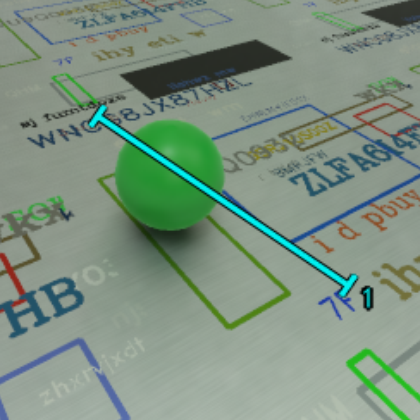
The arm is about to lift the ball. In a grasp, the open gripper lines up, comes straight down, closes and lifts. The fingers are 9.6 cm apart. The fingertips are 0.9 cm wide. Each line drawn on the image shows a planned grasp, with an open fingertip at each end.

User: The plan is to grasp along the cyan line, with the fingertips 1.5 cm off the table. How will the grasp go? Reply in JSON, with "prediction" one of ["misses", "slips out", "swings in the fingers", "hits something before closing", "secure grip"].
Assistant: {"prediction": "secure grip"}
